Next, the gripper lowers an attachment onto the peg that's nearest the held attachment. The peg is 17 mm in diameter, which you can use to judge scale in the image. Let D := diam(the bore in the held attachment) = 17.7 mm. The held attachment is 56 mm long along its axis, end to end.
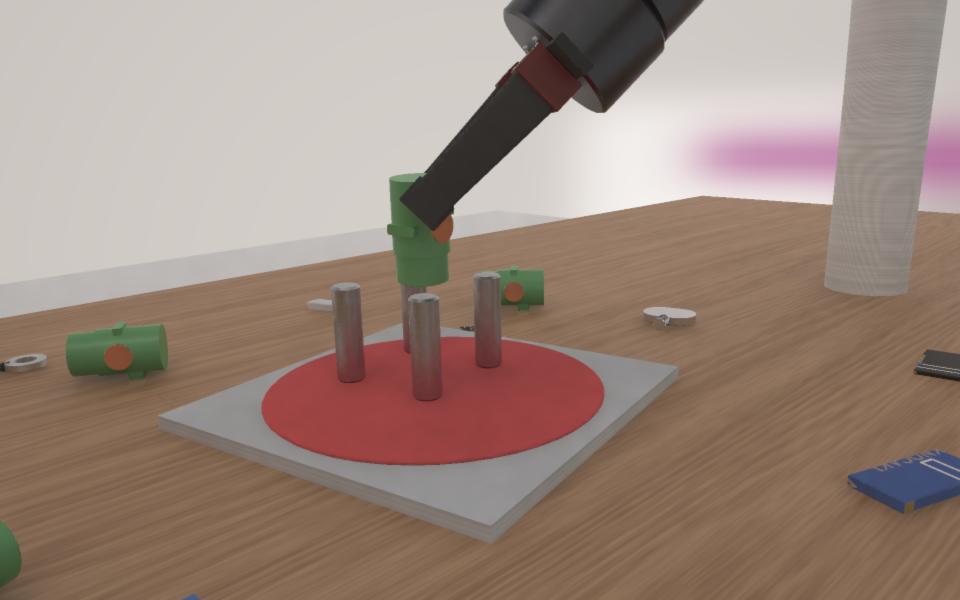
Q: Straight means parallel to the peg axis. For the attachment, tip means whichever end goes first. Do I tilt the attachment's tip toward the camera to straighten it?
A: Yes.

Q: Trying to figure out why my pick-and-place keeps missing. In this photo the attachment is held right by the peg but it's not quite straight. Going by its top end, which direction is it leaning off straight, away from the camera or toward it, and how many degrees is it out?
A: Toward the camera, 4°

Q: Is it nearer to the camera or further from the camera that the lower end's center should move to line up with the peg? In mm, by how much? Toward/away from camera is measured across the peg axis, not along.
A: Unclear from this view: probably between 5.0 mm nearer and 5.0 mm further. I'd look again from closer, or from another side.

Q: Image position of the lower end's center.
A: (423, 279)

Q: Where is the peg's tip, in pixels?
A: (423, 296)

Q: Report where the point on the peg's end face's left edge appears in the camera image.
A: (410, 296)

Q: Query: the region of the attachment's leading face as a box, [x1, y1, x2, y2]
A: [397, 272, 448, 286]

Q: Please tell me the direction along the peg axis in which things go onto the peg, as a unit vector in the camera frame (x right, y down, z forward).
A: [0.02, 0.97, 0.24]

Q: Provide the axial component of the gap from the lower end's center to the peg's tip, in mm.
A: 8.7 mm

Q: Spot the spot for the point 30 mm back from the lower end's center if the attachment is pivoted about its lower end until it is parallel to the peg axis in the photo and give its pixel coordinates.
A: (420, 225)

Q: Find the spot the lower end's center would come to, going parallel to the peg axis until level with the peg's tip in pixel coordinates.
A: (423, 294)
